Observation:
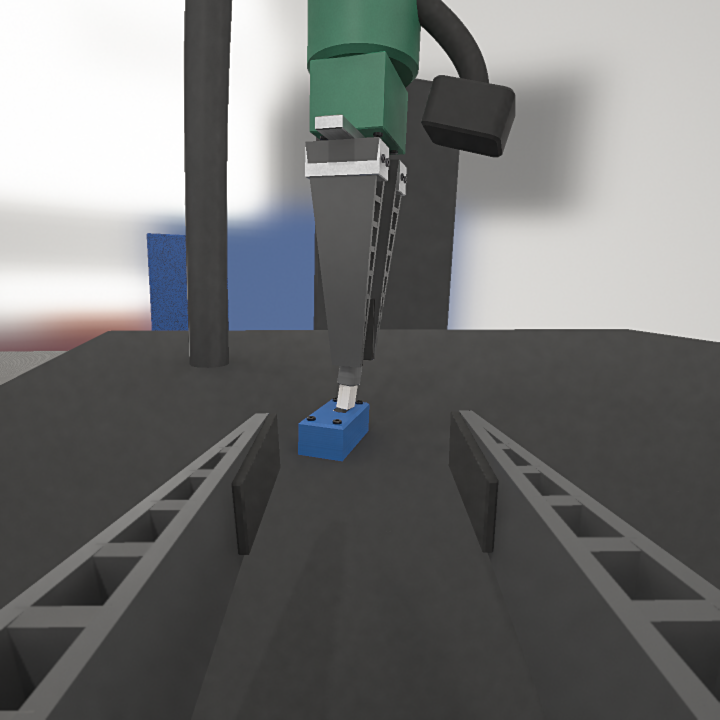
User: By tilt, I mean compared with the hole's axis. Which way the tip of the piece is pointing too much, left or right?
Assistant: It points too much to the left.
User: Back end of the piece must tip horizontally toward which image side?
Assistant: Left
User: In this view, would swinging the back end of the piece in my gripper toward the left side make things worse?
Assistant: No
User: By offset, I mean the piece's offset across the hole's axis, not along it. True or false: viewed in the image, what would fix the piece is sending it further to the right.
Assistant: False
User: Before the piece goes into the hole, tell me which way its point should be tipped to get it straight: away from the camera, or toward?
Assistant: Away
